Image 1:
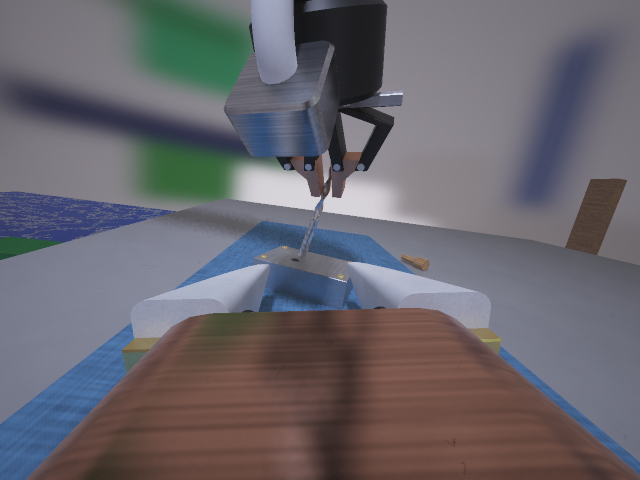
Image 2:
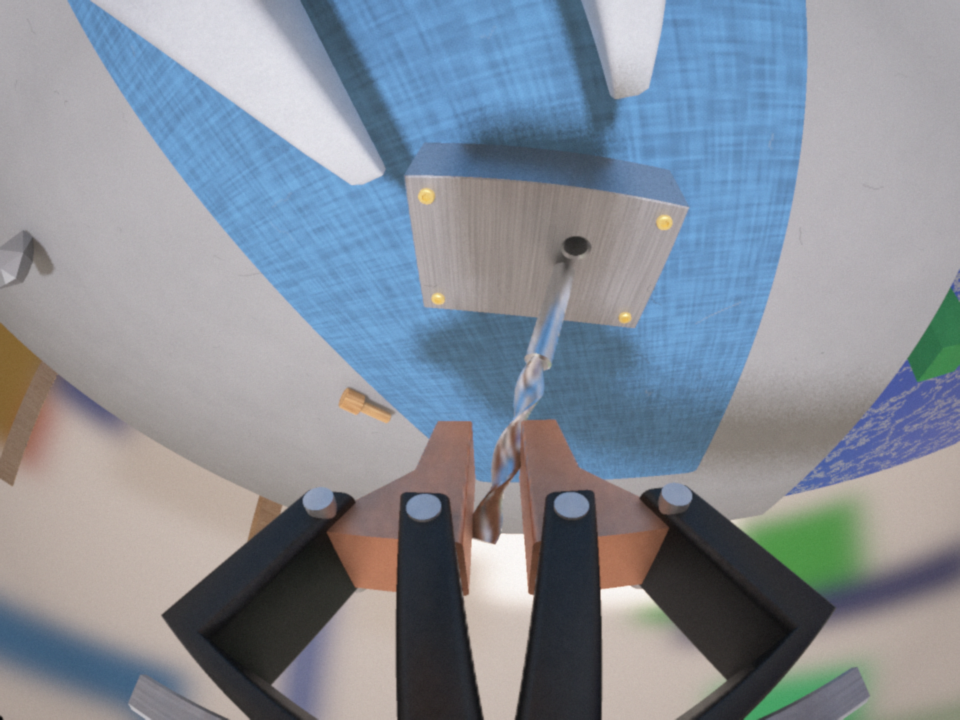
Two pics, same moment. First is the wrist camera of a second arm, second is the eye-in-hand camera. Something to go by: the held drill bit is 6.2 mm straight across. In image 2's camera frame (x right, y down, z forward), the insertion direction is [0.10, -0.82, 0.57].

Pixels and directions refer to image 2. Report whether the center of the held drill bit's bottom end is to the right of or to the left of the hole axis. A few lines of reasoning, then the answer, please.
Leading end at [564, 269], hole at [576, 248]
Gap along the axis ≈ 1.7 mm
Pushed straight in, it lands at [564, 265]
Its miss has a component of 13.1 px left
Scale that way ≈ 3.65 px/mm
Offset = 13.1 / 3.65 = 3.6 mm
Answer: Left

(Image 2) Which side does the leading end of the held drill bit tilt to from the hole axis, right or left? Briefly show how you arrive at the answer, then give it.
Leading end at [564, 269]
50 mm back along its center line: [515, 434]
If it were straight, that would be at [566, 443]
The difference has a component of 50.2 px left
At about 5.01 px/mm, that's 50.2 / 5.01 = 10.0 mm
Its tail end leans asin(10.0 / 50) = 12° that way, so its leading end points right
Answer: Right

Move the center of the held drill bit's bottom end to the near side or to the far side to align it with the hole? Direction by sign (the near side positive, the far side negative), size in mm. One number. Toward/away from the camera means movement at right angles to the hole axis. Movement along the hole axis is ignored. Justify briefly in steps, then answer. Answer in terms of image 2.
Image 2: leading end at [564, 269], hole at [576, 248]
Image 1: leading end at [301, 256], hole at [295, 259]
Let g be the gap along the axis, d the offset away from image 2's camera, and s the offset to the right in image 2
s ≈ -3.6 mm
In image 2 it looks 5.8 mm out along the axis: 0.63 g + 0.78 d + 0.02 s = 5.8
In image 1 it looks 3.4 mm out along the axis: 0.95 g + 0.3 d + 0.04 s = 3.4
Solving: g = 1.8 mm, d = 6.1 mm
Answer: 6.1

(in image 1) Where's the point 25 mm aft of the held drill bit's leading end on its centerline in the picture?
[312, 227]

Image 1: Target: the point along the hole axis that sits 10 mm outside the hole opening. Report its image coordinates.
[297, 247]

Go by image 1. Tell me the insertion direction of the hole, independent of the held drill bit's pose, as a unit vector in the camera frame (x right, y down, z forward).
[-0.14, 0.97, 0.20]

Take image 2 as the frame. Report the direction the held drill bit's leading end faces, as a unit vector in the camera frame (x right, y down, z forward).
[0.30, -0.78, 0.55]

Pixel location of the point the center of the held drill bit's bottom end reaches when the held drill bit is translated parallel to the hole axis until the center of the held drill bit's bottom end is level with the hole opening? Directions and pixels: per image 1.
[301, 258]

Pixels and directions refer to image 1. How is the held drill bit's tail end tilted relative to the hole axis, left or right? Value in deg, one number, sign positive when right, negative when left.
11

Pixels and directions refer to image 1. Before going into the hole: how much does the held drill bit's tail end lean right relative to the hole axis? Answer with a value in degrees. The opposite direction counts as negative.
11

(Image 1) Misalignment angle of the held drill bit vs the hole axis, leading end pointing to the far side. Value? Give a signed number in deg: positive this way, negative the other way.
4

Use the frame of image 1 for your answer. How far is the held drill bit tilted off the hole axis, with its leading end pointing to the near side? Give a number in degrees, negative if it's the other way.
-4
